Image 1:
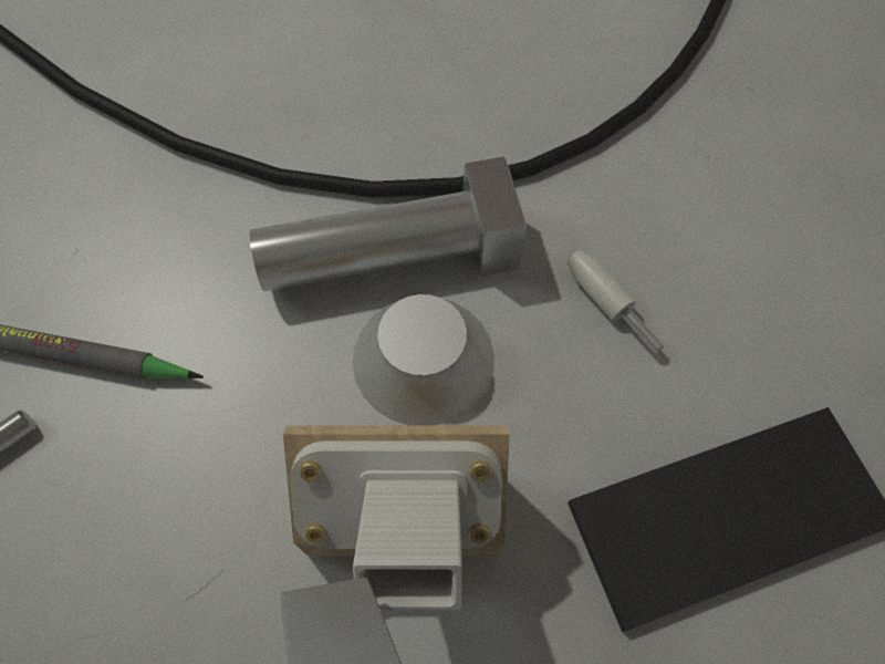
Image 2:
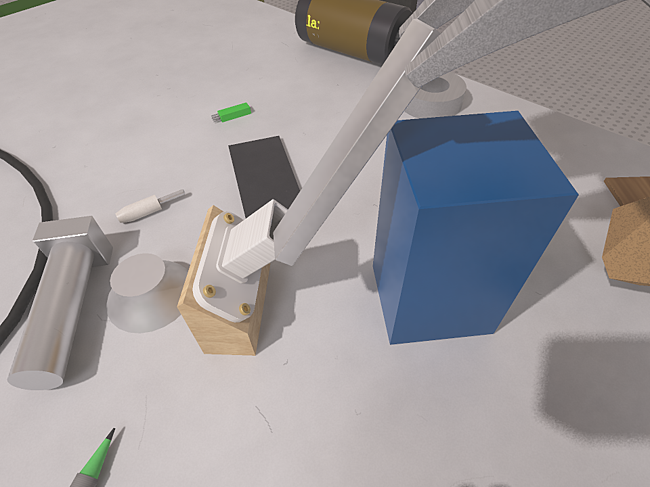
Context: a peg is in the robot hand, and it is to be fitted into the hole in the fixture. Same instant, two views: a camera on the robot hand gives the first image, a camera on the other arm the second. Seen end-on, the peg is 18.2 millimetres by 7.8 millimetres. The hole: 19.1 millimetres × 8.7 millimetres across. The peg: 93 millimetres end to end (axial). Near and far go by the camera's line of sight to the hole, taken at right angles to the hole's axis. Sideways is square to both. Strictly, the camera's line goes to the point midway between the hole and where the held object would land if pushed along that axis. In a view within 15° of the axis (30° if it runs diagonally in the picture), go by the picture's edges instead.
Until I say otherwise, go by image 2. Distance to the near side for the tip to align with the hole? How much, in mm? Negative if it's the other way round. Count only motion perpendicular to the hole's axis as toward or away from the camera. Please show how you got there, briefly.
Image 2: tip at (281, 249), hole at (280, 224)
Image 1: tip at (325, 600), hole at (407, 588)
Let g be the gap along the axis, d the offset away from image 2's camera, and s the offset downward in image 2
s ≈ 9.1 mm
In image 2 it looks -5.3 mm out along the axis: 0.8 g + 0.6 d - 0.02 s = -5.3
In image 1 it looks -17.0 mm across the axis (right is positive): 0.85 d - 0.52 s = -17.0
Solving: g = 4.4 mm, d = -14.4 mm
=> -14.4
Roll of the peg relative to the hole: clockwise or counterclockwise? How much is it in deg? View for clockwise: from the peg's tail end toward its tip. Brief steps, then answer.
Across its tip, its midline runs from (274, 247) to (288, 252)
Matched to the hole, that would run from (274, 247) to (288, 252)
So it's rolled about 0°
=> 0 deg
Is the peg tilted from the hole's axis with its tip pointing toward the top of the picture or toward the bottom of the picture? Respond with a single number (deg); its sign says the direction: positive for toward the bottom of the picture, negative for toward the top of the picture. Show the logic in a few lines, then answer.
Tip at (281, 249)
50 mm back along its center line: (351, 148)
If it were straight, that would be at (381, 189)
The difference has a component of 51.2 px toward the top of the picture
At about 2.95 px/mm, that's 51.2 / 2.95 = 17.4 mm
Its tail end leans asin(17.4 / 50) = 20° that way, so its tip points toward the bottom of the picture
=> 20
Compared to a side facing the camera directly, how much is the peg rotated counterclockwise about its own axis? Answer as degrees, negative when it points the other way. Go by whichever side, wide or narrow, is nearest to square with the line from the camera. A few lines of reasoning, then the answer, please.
Across its tip, its midline runs from (274, 247) to (288, 252)
Square to the camera, that would run from (275, 245) to (288, 254)
So it's rolled about 23° counterclockwise
=> 23
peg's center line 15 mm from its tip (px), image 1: (335, 639)
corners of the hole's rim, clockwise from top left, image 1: (362, 572), (452, 572), (452, 603), (364, 603)
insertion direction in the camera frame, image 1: [0.00, -0.39, 0.92]
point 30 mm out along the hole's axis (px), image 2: (331, 191)
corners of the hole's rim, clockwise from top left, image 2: (275, 203), (290, 214), (285, 246), (270, 236)
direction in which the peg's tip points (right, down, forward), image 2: [-0.53, 0.71, 0.46]
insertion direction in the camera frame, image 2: [-0.72, 0.41, 0.55]
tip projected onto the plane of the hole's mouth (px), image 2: (274, 254)
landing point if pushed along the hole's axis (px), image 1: (328, 585)
